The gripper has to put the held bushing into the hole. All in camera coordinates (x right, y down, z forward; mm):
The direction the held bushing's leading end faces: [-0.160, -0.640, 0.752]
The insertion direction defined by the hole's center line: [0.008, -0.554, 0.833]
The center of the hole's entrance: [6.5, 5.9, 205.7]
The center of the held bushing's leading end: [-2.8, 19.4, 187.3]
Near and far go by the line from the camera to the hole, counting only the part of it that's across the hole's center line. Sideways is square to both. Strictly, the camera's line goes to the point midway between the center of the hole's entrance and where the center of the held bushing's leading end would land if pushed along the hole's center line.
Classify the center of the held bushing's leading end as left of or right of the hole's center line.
Left
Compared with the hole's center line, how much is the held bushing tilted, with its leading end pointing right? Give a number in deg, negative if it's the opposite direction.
-9.6
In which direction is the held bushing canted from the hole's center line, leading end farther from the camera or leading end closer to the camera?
Closer
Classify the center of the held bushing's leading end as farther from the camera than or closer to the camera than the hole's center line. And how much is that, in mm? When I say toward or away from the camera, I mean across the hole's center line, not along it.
Farther, 0.9 mm
